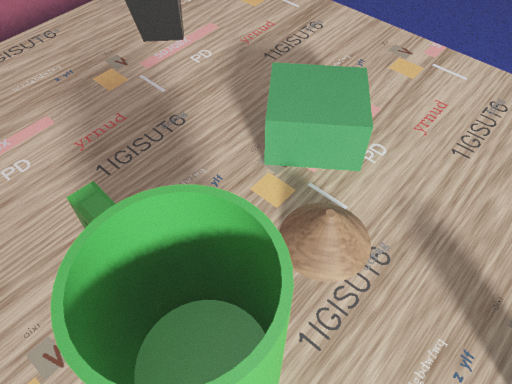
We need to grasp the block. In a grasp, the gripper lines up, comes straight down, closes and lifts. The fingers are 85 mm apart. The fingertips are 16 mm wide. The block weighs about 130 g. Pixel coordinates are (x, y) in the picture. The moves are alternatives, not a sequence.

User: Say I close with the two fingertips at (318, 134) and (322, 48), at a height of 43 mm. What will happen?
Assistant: The fingers miss it, and close on air.

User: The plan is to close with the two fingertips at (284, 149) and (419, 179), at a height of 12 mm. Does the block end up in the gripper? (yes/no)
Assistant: no

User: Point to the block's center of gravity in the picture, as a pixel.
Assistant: (315, 116)

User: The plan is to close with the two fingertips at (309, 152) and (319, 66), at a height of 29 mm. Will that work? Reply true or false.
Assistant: true

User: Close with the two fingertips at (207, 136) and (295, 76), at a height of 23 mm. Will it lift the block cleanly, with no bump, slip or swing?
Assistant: No

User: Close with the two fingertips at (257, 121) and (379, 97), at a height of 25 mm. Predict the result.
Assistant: It's held firmly, and lifts cleanly.

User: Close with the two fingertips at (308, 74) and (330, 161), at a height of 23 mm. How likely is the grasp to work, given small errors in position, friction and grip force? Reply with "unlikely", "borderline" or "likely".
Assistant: likely

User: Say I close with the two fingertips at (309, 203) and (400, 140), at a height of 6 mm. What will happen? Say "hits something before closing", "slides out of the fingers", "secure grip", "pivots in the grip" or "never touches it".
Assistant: hits something before closing

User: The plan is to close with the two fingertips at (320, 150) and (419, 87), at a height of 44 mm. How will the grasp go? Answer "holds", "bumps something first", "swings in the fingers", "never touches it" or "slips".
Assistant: never touches it

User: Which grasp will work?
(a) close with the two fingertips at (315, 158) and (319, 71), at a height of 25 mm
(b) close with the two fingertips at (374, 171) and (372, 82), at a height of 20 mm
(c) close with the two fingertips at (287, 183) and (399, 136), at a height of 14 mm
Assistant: (a)

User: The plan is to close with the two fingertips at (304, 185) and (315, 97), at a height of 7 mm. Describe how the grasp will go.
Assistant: It's held firmly, and lifts cleanly.

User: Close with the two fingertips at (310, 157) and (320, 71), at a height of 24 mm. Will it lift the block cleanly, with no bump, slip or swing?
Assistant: Yes
